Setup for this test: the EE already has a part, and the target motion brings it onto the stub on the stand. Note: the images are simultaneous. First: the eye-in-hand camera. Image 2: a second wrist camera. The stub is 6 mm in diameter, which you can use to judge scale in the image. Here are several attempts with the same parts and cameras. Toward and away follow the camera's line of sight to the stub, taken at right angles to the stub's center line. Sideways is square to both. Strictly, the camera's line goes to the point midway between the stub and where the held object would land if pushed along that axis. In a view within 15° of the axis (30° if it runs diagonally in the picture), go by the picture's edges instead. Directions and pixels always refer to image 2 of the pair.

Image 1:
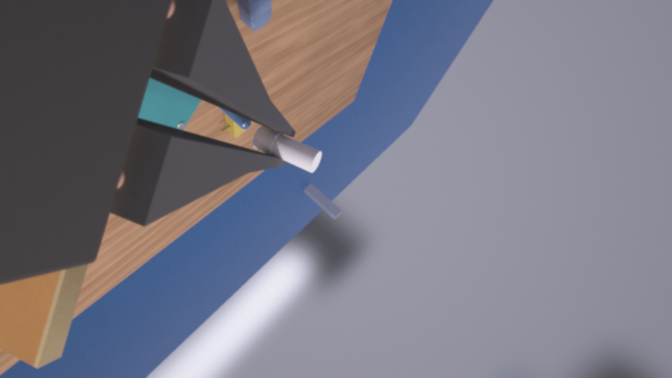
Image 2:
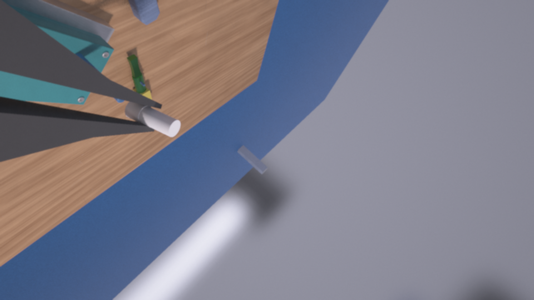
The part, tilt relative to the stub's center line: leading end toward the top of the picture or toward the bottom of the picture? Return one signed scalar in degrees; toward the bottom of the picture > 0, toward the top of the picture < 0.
+16

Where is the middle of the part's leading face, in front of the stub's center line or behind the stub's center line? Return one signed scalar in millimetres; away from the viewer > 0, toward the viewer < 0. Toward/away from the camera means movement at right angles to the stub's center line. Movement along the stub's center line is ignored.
+2.2
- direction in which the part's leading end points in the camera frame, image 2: [-0.89, -0.41, 0.18]

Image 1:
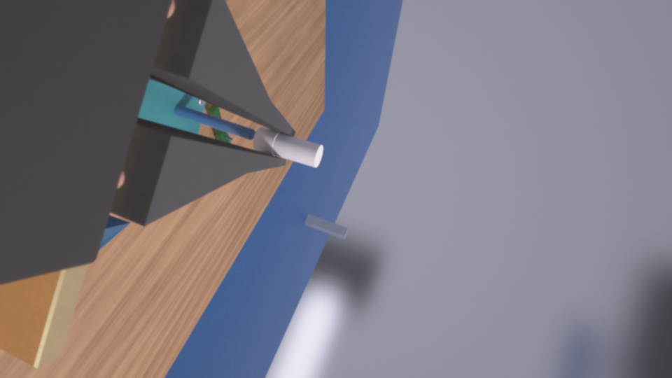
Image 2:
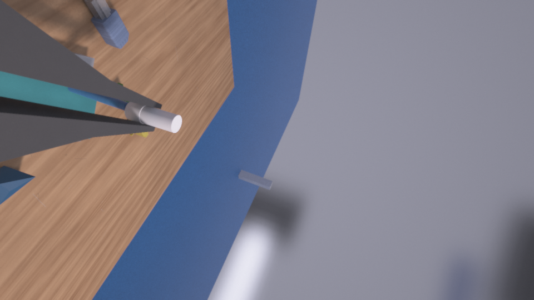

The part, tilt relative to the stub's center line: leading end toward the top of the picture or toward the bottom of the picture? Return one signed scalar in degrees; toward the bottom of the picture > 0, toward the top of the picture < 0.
+2

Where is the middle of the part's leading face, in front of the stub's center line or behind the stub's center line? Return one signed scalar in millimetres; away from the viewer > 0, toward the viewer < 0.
-1.6
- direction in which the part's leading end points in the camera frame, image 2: [-0.94, -0.29, 0.18]
